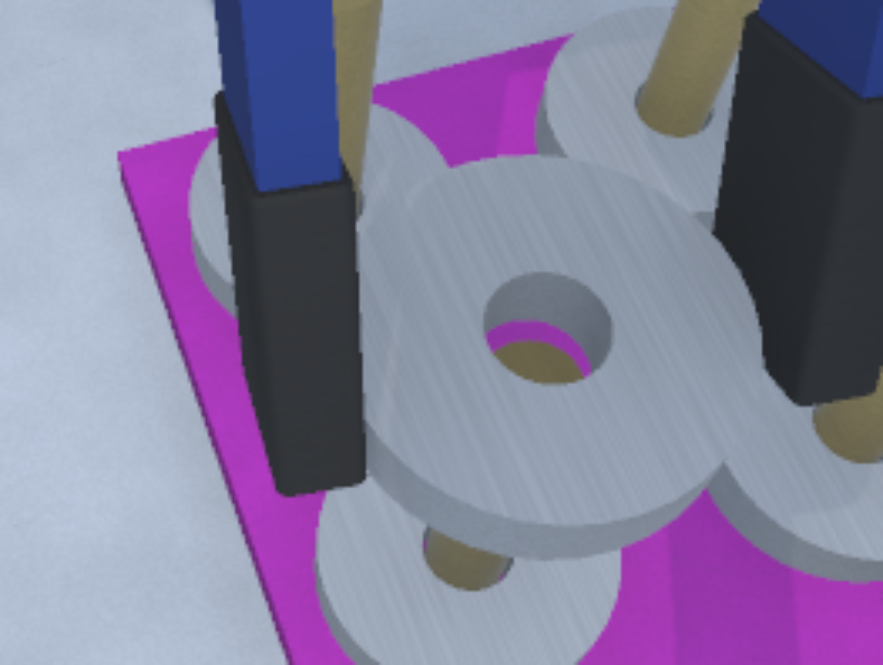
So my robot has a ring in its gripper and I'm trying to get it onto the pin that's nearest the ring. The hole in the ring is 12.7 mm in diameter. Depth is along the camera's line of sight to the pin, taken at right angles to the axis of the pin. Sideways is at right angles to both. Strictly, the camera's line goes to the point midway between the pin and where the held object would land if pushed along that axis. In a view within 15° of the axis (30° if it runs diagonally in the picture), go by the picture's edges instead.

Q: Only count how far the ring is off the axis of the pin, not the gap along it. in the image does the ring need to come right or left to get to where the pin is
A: right
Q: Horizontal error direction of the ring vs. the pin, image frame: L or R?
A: L
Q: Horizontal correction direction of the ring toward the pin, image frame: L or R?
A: R
